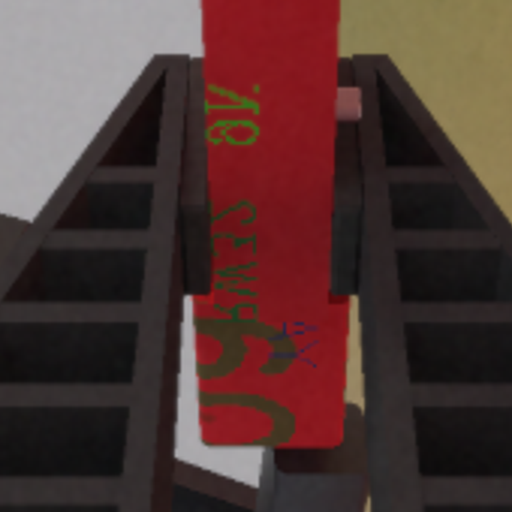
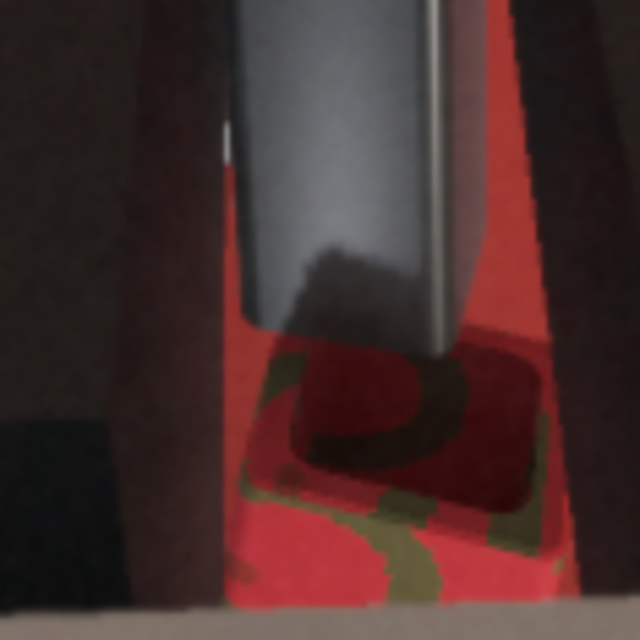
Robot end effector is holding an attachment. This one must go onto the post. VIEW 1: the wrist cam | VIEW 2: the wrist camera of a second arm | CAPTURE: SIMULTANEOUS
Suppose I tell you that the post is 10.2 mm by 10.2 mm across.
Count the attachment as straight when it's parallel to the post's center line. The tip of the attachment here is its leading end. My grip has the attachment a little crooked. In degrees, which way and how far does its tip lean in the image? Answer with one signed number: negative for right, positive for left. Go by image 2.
-11°

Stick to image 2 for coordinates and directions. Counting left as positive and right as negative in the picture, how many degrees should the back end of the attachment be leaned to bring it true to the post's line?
-11°

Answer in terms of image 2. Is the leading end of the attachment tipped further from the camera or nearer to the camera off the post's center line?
Further

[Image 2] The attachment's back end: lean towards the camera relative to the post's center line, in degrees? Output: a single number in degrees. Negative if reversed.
+4

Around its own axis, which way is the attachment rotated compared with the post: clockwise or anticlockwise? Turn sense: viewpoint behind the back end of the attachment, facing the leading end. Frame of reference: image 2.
Clockwise

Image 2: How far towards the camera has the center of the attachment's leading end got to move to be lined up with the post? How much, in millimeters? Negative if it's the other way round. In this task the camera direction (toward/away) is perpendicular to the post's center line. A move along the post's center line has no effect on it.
-5.8

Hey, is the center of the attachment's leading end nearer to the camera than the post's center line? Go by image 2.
Yes
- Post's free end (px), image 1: (320,437)
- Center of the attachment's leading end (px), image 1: (271,389)
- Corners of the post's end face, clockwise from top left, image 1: (267,401), (361,402), (376,474), (276,474)
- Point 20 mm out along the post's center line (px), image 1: (344,287)
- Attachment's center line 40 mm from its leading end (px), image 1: (270,103)
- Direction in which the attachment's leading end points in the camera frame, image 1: [0.00, 0.76, 0.65]
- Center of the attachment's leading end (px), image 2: (419,408)
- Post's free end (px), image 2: (365,267)
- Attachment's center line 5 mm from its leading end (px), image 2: (401,494)
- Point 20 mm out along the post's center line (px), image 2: (375,571)
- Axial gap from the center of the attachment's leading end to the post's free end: 3.2 mm
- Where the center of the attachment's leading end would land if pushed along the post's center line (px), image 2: (417,355)
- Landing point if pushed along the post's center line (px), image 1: (268,412)

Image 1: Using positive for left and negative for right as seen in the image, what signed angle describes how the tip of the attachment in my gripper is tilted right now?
-4°

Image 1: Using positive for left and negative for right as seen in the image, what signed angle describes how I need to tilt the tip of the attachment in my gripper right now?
4°
